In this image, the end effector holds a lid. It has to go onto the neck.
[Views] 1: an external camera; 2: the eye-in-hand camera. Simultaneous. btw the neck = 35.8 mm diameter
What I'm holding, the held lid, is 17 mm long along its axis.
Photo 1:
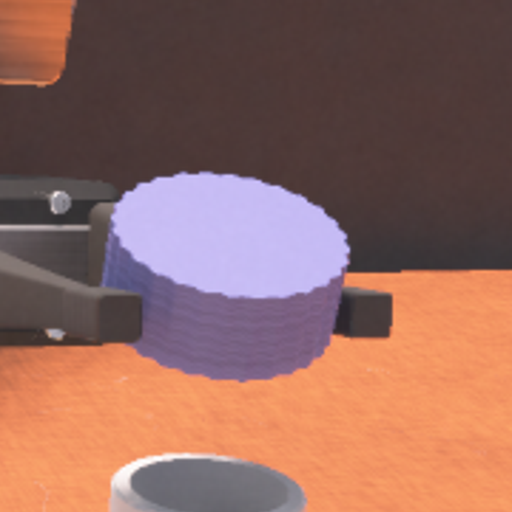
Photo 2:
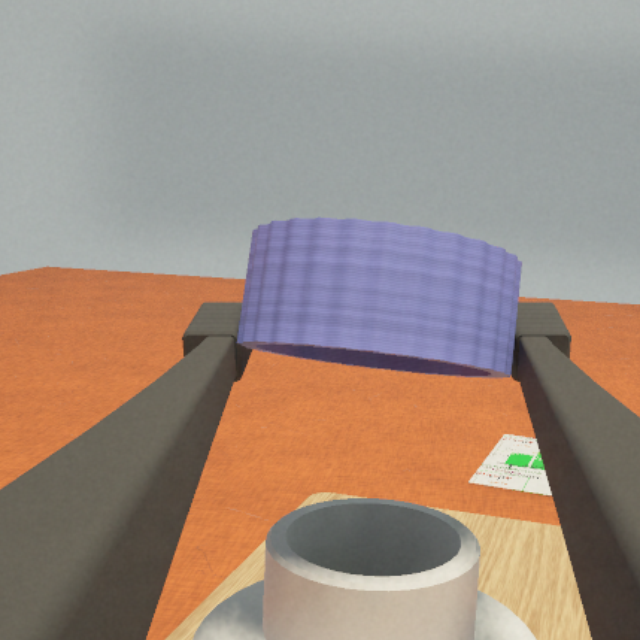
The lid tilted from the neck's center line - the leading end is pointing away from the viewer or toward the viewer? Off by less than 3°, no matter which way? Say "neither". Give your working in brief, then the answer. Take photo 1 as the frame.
If it were straight, the lid would be seen about 73° from end-on
It's seen about 58° from end-on
Its tail end leans 73 - 58 = 15° toward the viewer, so its leading end points away from the viewer
Answer: away
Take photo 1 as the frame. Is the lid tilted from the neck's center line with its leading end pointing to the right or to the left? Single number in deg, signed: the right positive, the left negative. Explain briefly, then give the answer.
Leading end at [216, 314]
10 mm back along its center line: [224, 268]
If it were straight, that would be at [221, 261]
The difference has a component of 4.1 px to the right
At about 5.63 px/mm, that's 4.1 / 5.63 = 0.7 mm
Its tail end leans asin(0.7 / 10) = 4° that way, so its leading end points to the left
Answer: -4
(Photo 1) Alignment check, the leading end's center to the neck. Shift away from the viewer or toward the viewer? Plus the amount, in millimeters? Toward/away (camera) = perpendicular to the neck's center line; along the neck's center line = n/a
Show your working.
Photo 1: leading end at [216, 314], neck at [209, 486]
Photo 2: leading end at [373, 361], neck at [373, 536]
Let g be the gap along the axis, d the offset away from photo 1's camera, and s the offset to the right in photo 1
s ≈ -1.8 mm
In photo 1 it looks 31.2 mm out along the axis: 0.93 g + 0.36 d = 31.2
In photo 2 it looks 26.1 mm out along the axis: 0.92 g - 0.35 d + 0.19 s = 26.1
Solving: g = 31.1 mm, d = 6.3 mm
Answer: 6.3 mm toward
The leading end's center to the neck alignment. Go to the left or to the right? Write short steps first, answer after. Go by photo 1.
Leading end at [216, 314], neck at [209, 486]
Gap along the axis ≈ 31.1 mm
Pushed straight on, it lands at [200, 474]
Its miss has a component of 9.9 px to the left
Scale that way ≈ 5.46 px/mm
Offset = 9.9 / 5.46 = 1.8 mm
Answer: right
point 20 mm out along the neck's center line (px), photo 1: [219, 383]
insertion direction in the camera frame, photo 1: [-0.09, 0.93, 0.35]
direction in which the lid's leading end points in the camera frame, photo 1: [-0.15, 0.80, 0.59]
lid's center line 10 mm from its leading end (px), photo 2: [381, 297]
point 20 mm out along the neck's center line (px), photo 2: [379, 420]
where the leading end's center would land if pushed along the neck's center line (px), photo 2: [364, 551]
